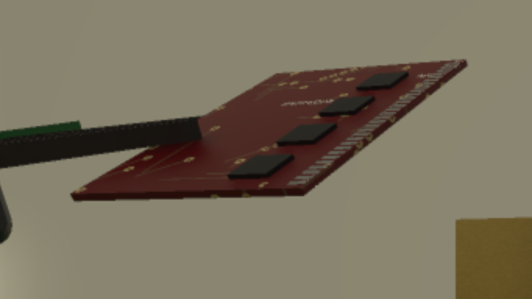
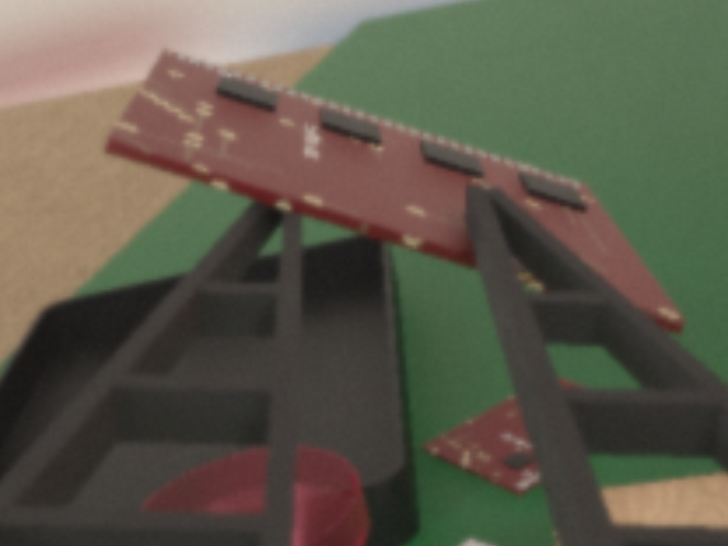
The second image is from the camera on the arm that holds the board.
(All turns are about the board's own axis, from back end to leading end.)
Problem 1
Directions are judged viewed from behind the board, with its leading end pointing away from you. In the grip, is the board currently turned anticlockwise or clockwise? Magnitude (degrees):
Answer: clockwise, 17 deg
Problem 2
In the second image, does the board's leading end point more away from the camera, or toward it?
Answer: away
